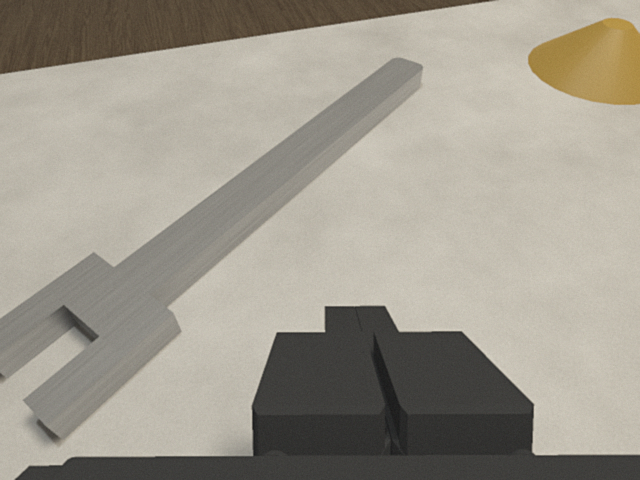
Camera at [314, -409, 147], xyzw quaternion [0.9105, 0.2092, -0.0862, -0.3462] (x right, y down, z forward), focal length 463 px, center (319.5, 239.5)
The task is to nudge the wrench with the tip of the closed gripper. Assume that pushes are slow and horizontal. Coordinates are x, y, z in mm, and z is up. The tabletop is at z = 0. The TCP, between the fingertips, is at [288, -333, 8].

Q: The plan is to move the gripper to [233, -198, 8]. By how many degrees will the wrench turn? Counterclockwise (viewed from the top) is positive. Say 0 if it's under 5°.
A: 9
